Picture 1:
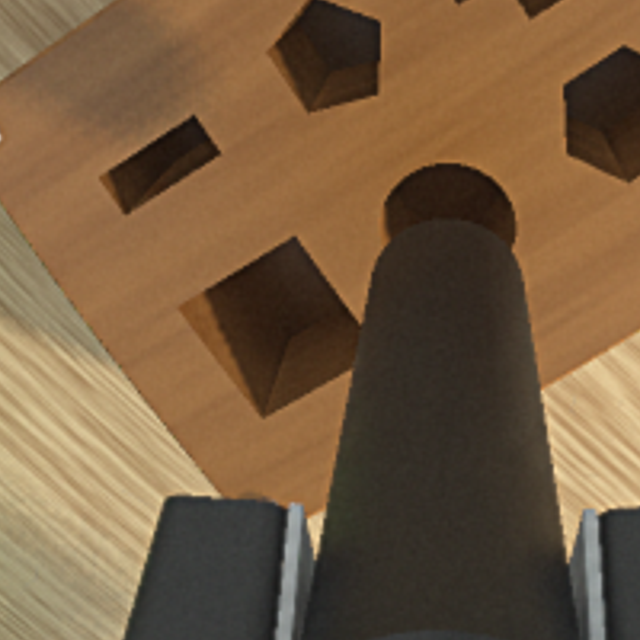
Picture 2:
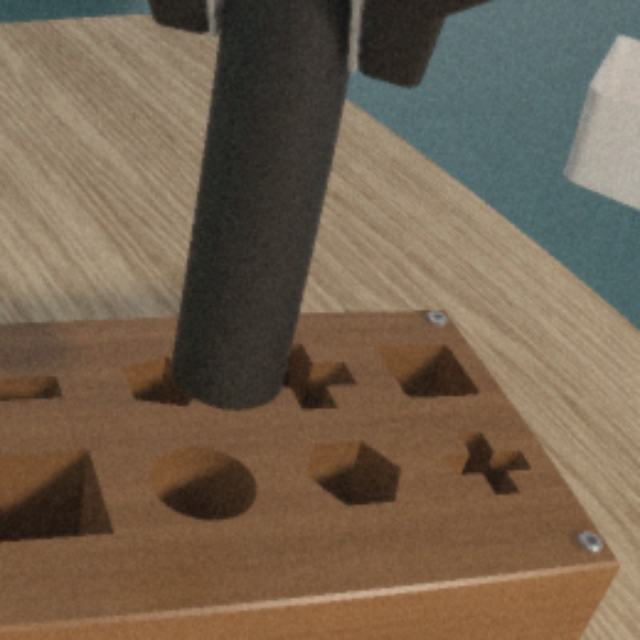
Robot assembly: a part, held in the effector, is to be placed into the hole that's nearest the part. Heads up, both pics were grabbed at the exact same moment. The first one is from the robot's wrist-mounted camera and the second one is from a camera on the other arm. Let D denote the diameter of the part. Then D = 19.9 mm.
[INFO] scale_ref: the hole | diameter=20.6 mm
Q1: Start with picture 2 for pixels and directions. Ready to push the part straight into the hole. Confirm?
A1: Yes. It's lined up and straight, so guide it straight in.
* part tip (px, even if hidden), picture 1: (447, 287)
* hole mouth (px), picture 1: (447, 228)
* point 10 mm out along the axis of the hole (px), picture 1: (447, 250)
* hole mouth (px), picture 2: (203, 482)
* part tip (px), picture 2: (225, 379)
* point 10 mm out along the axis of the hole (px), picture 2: (212, 442)
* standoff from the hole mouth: 24.4 mm
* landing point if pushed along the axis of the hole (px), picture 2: (204, 482)
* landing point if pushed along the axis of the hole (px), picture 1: (448, 228)
